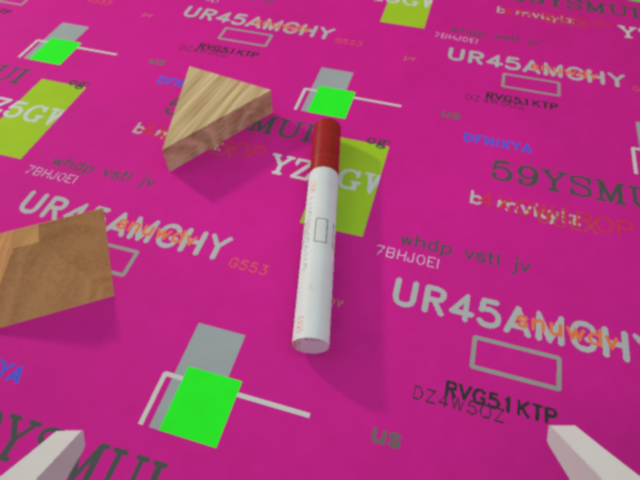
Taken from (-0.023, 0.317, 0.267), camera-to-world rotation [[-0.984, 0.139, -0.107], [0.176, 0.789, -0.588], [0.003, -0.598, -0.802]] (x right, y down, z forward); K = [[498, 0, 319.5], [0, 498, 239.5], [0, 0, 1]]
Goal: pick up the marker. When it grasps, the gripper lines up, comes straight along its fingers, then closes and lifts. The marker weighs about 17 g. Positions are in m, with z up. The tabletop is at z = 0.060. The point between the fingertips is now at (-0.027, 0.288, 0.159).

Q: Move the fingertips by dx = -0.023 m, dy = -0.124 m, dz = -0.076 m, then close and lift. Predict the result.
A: The fingers miss it, and close on air.

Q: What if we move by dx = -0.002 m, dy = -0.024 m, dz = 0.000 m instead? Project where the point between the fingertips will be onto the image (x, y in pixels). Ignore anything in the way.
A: (307, 330)

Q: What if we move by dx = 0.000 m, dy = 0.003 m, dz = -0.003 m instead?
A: (319, 451)

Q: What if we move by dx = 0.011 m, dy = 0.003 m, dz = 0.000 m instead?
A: (265, 460)

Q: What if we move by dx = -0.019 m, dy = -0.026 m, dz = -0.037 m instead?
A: (365, 372)

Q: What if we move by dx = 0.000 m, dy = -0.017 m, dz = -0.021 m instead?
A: (305, 391)

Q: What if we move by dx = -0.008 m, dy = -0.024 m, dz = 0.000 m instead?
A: (331, 326)

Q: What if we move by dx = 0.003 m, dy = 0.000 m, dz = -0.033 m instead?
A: (305, 473)
